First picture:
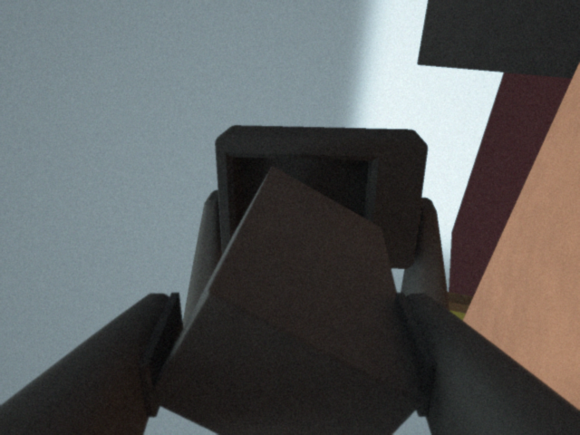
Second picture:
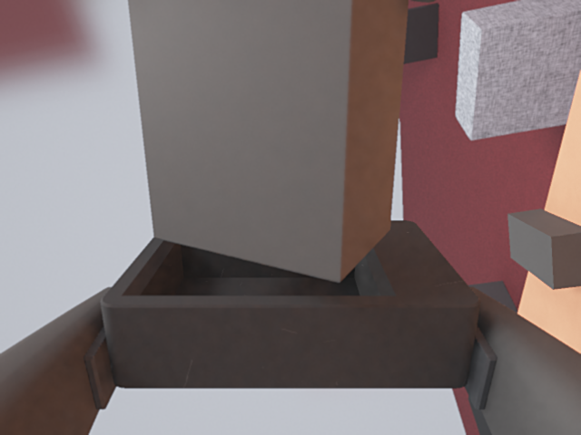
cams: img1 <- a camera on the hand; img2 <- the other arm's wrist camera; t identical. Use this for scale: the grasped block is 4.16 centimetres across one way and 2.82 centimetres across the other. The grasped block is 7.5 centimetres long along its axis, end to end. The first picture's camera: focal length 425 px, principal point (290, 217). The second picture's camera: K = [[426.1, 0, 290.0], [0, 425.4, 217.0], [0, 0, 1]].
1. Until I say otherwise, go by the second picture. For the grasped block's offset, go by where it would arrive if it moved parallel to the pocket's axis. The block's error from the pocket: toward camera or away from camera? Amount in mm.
Toward camera, 5.6 mm.
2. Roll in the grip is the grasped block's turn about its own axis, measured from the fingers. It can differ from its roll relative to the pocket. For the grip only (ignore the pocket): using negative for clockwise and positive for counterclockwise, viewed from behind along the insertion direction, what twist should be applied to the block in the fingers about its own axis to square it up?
29°
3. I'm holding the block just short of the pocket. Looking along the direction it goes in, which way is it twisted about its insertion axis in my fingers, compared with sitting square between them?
Clockwise
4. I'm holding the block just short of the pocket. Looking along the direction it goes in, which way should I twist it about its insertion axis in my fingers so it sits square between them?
Counterclockwise
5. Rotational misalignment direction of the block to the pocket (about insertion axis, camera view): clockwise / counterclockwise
clockwise
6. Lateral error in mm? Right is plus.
2.4 mm
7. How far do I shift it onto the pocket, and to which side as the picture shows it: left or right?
2.4 mm to the left
